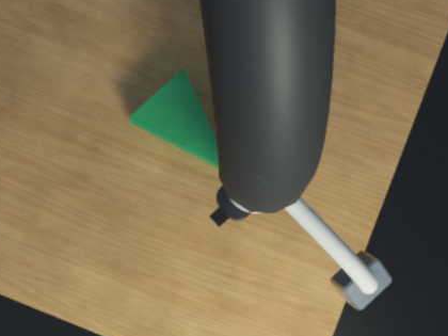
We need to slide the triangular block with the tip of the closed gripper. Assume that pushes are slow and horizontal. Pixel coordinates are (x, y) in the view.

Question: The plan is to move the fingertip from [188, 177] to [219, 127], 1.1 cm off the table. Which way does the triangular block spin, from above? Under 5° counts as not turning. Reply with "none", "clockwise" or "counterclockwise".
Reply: counterclockwise
